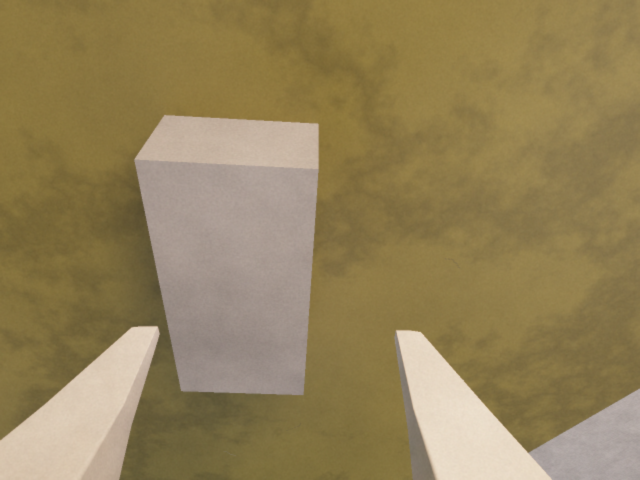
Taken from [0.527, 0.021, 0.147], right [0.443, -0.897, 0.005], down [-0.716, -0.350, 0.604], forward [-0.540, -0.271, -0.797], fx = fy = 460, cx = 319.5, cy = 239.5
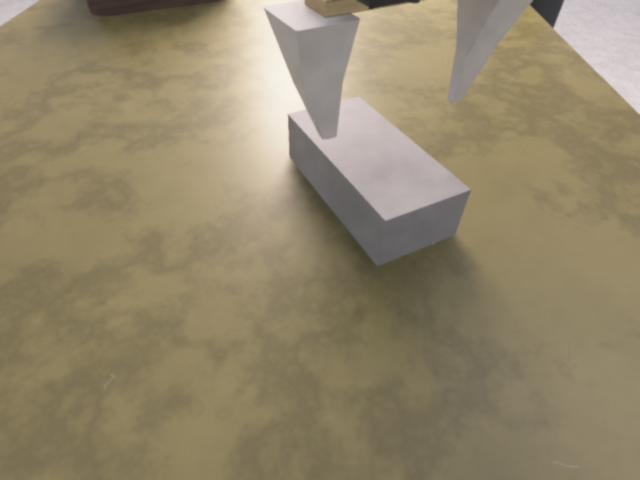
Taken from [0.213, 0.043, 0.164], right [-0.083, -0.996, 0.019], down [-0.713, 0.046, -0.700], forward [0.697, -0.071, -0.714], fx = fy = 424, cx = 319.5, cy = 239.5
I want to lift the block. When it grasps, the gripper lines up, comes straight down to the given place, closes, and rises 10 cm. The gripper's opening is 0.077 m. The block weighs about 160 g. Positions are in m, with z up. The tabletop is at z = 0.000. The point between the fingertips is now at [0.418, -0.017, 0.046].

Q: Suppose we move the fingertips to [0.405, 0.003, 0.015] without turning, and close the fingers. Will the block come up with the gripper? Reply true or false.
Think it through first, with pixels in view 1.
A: Open fingertips: [117, 274] and [319, 278]
Their height above the table: 0.015 m
Way in: clear.
The fingers overlap it by 0.016 m from their tips.
Width at the pads: 0.051 m
Once gripped, the pads press on it head-on.
Weight: about 160 g
Center of mass: [242, 271], 0.004 m horizontally from the middle of where it's gripped
The pads can hold that.
Answer: true
